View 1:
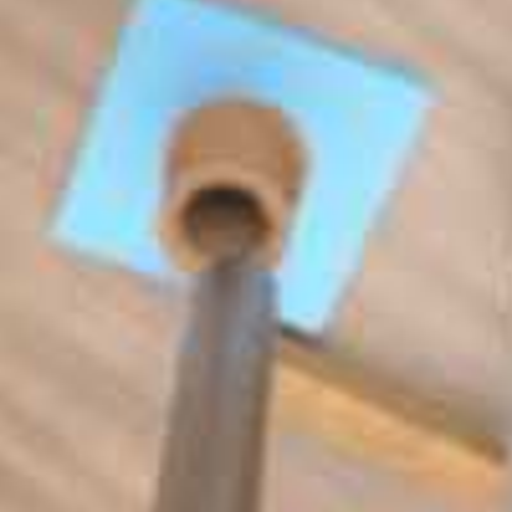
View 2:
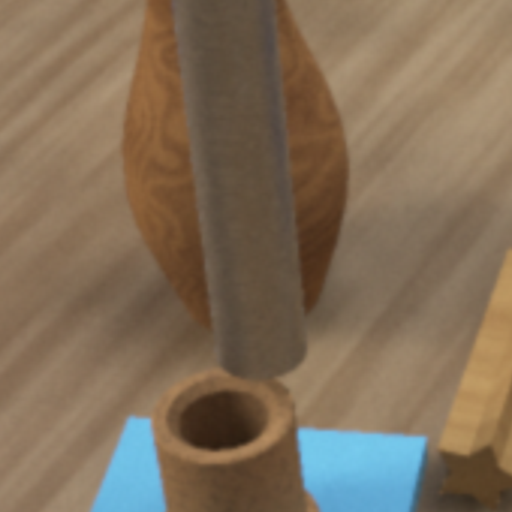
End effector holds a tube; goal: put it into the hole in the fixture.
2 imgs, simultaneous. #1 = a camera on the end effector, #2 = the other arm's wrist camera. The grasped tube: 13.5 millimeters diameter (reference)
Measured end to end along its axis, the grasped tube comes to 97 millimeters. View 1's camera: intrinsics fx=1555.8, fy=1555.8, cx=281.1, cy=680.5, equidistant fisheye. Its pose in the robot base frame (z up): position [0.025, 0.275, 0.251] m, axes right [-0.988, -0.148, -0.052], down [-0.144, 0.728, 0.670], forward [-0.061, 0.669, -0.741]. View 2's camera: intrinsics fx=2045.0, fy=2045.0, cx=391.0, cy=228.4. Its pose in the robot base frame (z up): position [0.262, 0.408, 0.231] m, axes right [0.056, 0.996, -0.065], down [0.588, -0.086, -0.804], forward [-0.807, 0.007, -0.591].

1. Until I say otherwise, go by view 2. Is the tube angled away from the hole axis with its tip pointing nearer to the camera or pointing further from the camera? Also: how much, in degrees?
nearer, 0.6°

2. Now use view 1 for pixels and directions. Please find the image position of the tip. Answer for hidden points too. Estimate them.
(236, 294)

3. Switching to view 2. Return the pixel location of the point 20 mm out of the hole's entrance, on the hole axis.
(206, 307)

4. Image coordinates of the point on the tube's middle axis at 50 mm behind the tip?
(230, 61)

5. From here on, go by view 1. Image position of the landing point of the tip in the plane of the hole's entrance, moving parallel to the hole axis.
(240, 270)

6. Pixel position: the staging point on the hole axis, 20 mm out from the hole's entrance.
(211, 288)

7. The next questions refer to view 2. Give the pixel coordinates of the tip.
(261, 351)

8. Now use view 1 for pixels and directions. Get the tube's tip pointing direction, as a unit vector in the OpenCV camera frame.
[0.04, -0.68, 0.73]

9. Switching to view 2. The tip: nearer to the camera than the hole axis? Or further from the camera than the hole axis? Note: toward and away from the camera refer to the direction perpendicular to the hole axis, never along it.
further

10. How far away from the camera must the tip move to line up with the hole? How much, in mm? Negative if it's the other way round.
-2.9

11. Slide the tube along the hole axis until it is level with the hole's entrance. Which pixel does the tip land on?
(267, 393)

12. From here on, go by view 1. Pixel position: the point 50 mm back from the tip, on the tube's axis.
(210, 483)

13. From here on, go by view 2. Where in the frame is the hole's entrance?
(222, 412)

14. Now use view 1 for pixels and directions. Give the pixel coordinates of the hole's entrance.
(223, 229)

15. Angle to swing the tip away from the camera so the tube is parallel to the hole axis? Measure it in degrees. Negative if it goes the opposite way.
+1.0
